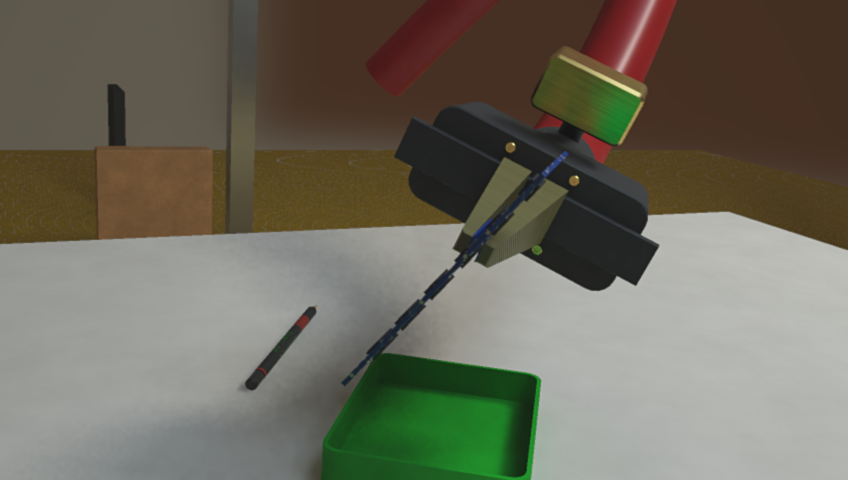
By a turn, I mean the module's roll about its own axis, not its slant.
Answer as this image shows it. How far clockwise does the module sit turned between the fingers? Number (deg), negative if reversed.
16
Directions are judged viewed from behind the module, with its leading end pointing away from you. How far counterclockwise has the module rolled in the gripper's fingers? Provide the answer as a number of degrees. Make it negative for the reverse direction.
16
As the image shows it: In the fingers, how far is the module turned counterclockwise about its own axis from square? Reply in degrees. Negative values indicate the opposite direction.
-16
